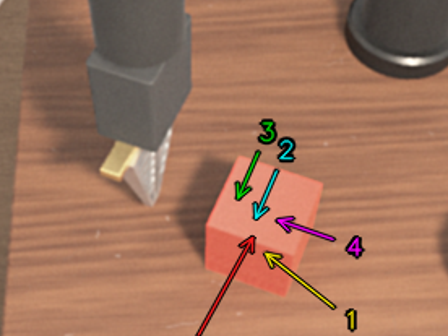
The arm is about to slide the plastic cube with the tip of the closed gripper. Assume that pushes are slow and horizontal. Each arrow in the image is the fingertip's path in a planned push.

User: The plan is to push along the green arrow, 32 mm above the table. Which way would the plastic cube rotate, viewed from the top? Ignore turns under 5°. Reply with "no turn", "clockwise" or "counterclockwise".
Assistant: counterclockwise

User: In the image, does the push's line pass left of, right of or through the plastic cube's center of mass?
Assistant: Left of it

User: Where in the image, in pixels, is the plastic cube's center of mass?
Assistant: (262, 227)

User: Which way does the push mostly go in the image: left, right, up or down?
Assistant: down

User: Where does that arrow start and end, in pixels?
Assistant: From (258, 152) to (238, 197)
